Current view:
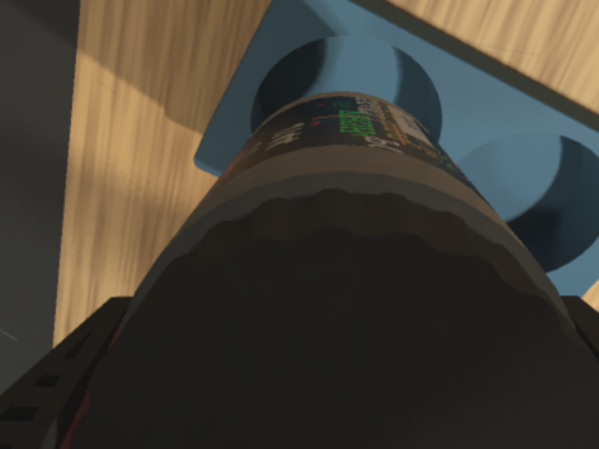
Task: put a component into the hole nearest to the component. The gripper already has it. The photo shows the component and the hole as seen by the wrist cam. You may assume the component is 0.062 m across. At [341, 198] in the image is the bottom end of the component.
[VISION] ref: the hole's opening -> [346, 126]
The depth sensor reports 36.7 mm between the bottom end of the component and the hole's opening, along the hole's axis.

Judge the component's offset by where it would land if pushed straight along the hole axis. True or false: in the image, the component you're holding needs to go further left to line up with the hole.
False
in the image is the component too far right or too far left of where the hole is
too far left
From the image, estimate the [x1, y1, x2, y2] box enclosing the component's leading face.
[240, 98, 443, 295]
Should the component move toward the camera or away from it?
toward
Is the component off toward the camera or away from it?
away
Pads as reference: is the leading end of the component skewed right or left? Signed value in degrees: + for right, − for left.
1
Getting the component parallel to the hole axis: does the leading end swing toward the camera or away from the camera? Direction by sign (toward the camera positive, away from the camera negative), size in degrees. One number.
17
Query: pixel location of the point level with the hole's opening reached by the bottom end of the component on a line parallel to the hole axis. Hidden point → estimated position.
[338, 134]
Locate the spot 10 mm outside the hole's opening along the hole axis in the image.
[347, 140]
